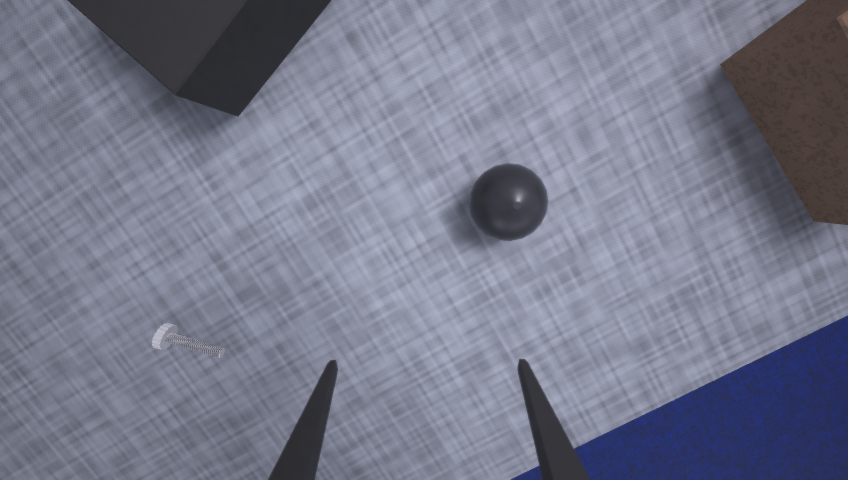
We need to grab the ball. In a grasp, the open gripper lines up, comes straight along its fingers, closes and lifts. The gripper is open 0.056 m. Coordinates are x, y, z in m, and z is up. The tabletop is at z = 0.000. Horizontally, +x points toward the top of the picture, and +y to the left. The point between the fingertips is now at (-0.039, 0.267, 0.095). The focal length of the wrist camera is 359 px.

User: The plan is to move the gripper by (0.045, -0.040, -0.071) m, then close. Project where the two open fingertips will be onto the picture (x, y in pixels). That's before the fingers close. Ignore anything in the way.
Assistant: (452, 204) and (568, 203)

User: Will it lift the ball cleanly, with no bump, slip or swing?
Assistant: Yes

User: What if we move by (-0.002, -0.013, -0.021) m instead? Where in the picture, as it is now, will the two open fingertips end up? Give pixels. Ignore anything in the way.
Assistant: (385, 340) and (538, 339)

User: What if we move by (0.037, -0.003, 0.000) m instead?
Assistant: (340, 246) and (532, 244)
